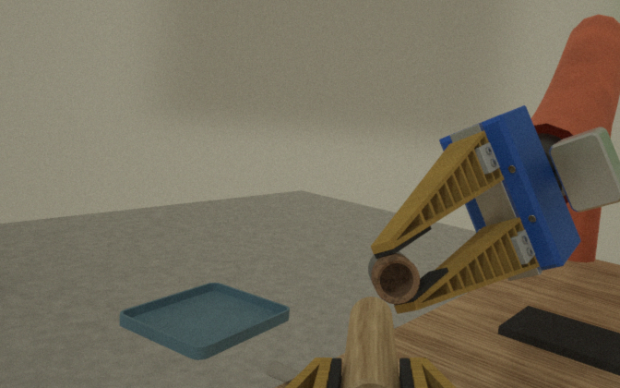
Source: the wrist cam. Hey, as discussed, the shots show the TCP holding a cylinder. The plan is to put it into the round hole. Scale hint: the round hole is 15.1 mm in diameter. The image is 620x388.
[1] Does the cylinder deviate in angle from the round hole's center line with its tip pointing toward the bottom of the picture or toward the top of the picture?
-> Up

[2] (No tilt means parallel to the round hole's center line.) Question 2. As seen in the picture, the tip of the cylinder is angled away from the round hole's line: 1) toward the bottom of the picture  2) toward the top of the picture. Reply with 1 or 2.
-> 2

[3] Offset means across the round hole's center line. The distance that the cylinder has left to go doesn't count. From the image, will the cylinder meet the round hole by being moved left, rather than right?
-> No

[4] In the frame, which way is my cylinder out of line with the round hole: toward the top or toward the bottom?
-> bottom

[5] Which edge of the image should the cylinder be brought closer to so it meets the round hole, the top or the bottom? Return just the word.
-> top

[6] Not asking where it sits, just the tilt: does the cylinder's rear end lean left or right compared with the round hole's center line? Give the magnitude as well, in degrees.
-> Left, 5°

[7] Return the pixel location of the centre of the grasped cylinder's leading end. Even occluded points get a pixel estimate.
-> x=371, y=317

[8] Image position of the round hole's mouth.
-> x=397, y=280

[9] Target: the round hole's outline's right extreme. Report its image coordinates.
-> x=413, y=280

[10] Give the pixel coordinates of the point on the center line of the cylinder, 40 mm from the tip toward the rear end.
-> x=370, y=367

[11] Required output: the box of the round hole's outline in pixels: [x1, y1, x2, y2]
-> [380, 263, 413, 297]

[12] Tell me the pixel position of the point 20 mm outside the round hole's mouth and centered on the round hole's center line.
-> x=403, y=289

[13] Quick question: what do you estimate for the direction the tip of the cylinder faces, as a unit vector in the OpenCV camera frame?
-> [-0.02, -0.01, 1.00]

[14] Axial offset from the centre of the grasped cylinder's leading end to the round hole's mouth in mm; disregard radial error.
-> Unclear from nearly end-on: probably 57 to 82 mm. A look from the side would help.

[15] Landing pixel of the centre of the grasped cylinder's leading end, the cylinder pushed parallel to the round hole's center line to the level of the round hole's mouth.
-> x=360, y=284

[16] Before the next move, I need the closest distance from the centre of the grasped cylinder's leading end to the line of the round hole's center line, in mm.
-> 16.5 mm
